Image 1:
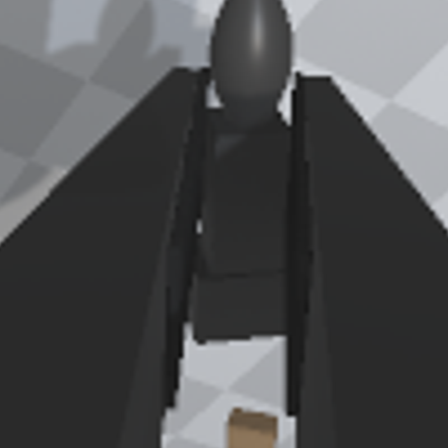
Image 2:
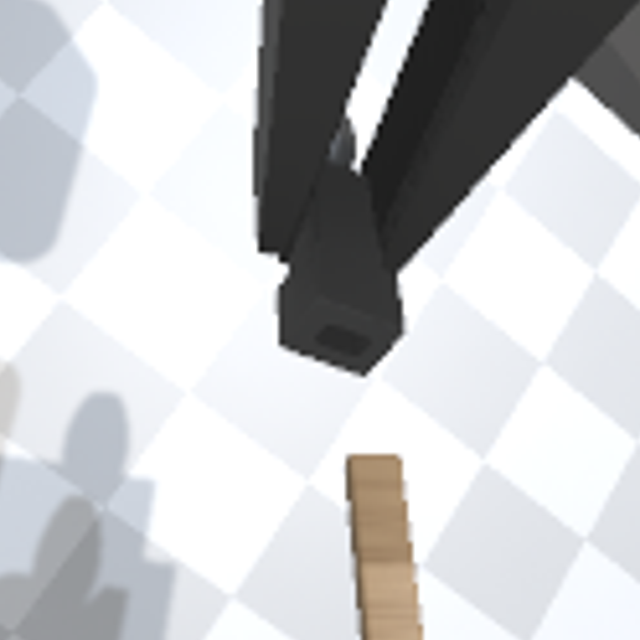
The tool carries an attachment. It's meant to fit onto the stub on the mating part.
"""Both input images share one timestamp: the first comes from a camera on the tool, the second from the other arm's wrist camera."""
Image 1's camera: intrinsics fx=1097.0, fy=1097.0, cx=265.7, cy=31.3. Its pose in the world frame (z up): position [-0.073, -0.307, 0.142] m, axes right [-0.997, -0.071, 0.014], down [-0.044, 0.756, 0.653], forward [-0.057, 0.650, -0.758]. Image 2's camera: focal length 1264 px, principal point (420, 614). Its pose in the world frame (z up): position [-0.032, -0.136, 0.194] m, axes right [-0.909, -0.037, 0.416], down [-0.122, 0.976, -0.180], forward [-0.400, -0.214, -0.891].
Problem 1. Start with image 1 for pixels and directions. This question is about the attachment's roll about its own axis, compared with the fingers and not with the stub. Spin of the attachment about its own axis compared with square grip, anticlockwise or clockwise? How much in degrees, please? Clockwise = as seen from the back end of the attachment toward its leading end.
13 degrees anticlockwise
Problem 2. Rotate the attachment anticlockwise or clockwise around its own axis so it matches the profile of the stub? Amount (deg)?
24 degrees clockwise
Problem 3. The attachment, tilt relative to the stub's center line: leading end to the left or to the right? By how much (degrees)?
1 degree right
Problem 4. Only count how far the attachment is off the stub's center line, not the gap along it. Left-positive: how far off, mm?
2.6 mm
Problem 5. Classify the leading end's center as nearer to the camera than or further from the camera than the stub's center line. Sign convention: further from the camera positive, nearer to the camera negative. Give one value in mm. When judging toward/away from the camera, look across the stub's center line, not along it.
-1.5
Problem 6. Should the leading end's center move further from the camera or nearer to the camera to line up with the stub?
Further
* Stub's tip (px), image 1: (252, 420)
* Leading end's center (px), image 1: (238, 317)
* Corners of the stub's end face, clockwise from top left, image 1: (232, 406), (279, 415), (274, 433), (225, 424)
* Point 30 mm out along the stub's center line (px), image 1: (267, 208)
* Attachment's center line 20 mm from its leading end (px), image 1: (245, 166)
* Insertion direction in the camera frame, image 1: [-0.06, 0.93, 0.36]
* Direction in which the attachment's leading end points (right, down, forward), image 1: [-0.05, 0.93, 0.36]
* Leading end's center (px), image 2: (343, 340)
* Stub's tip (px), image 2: (372, 463)
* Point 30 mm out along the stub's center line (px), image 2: (351, 267)
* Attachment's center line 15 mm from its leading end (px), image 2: (332, 246)
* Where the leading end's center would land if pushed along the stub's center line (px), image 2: (354, 451)
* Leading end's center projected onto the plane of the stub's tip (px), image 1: (231, 427)
